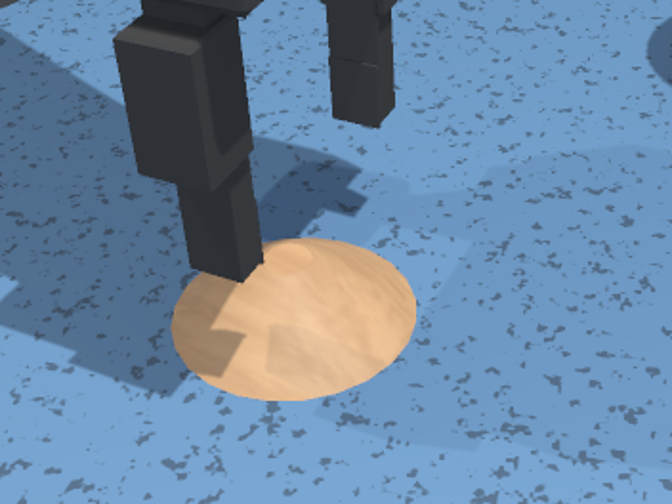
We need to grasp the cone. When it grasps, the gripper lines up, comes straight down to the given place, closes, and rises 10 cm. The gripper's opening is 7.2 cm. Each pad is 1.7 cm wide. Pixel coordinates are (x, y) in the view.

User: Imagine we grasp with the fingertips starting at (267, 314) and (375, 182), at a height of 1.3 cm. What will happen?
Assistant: A finger hits the cone on the way in.
